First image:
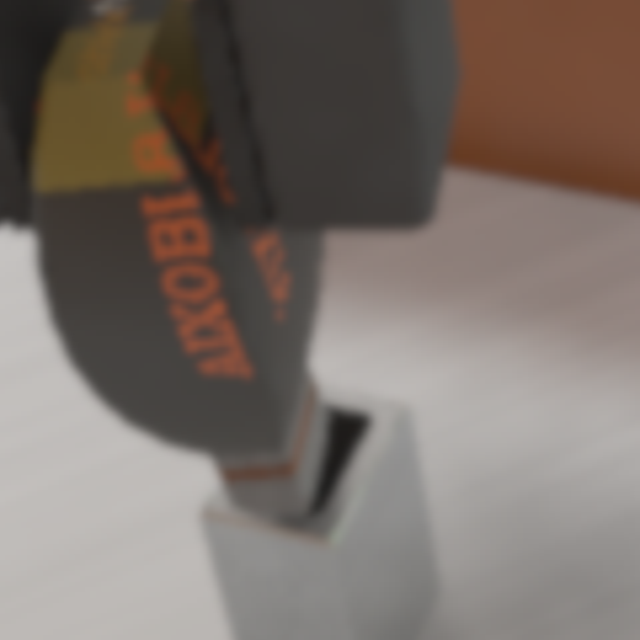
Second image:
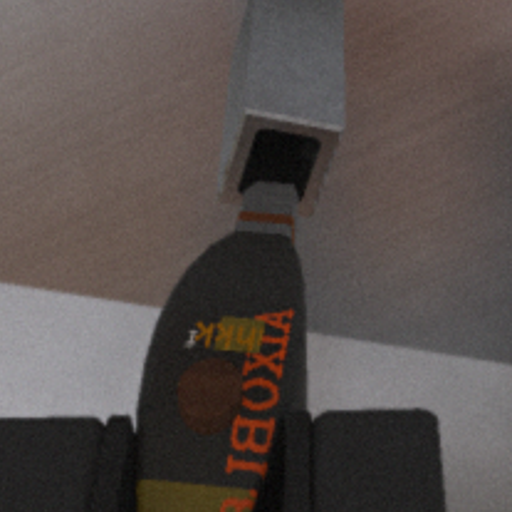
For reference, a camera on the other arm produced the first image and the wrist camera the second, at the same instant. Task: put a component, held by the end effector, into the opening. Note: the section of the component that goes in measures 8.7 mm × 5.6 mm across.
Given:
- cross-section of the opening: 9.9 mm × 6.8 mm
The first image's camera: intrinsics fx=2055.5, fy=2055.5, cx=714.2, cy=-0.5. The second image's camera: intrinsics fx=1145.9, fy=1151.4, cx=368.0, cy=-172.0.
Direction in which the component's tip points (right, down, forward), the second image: [0.09, -0.46, 0.88]
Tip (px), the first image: (289, 481)
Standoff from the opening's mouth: 2 mm
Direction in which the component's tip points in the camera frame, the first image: [0.14, 0.80, 0.58]
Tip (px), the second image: (275, 204)
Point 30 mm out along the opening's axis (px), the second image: (265, 439)
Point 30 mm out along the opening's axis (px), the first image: (241, 155)
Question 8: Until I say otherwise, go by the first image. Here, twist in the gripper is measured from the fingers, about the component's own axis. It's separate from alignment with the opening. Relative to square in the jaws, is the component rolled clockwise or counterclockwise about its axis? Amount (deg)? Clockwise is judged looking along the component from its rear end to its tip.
0°
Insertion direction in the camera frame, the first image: [0.02, 0.79, 0.61]
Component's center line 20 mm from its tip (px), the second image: (239, 371)
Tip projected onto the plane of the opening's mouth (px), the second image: (276, 192)
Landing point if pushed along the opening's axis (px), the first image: (292, 495)
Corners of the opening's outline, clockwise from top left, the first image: (294, 397), (375, 415), (319, 517), (234, 497)
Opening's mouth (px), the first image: (306, 455)
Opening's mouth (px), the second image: (278, 167)
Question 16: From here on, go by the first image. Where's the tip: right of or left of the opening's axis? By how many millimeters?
2 mm left
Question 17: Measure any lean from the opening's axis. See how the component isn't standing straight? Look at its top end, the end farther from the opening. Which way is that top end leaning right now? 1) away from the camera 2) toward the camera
1
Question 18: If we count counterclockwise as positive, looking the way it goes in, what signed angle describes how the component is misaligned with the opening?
15°
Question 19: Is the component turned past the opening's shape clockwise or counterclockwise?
counterclockwise
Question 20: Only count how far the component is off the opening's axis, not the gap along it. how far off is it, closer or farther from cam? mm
closer, 3 mm
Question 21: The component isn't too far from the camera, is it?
No, it isn't.
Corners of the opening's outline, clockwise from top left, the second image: (258, 127), (321, 139), (298, 205), (237, 194)
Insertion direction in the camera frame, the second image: [-0.03, -0.49, 0.87]
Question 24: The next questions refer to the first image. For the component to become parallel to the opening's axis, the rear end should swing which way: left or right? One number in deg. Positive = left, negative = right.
-6
